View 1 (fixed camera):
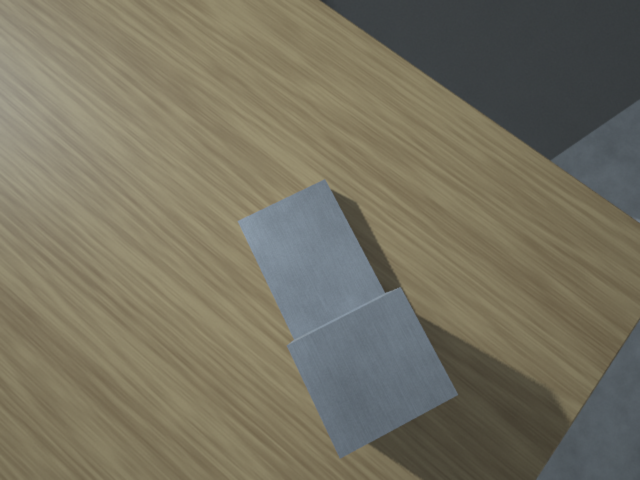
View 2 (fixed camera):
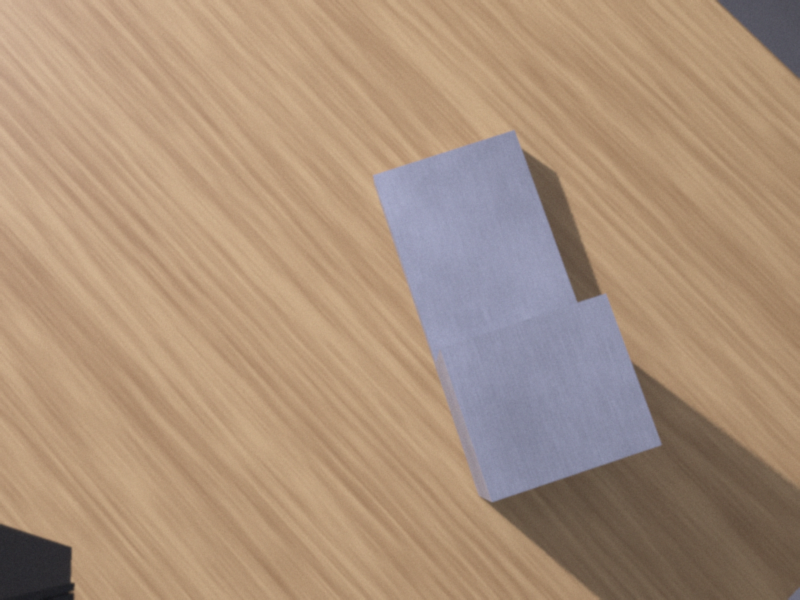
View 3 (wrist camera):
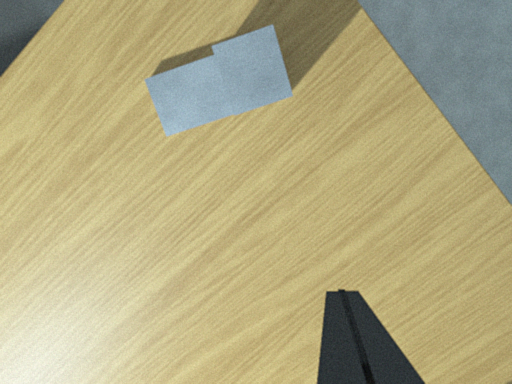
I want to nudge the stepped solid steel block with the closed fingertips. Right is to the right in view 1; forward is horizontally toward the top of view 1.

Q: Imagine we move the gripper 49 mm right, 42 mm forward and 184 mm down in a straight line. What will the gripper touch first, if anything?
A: Nothing
